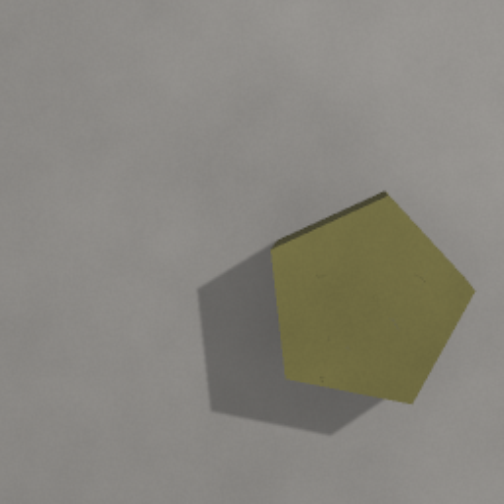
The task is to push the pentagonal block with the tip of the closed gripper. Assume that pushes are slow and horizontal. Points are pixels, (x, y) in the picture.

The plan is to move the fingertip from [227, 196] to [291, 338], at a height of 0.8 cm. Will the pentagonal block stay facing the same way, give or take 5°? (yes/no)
no

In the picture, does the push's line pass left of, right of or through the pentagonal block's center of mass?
Left of it

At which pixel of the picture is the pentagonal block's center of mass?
[365, 297]

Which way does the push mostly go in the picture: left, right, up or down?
down
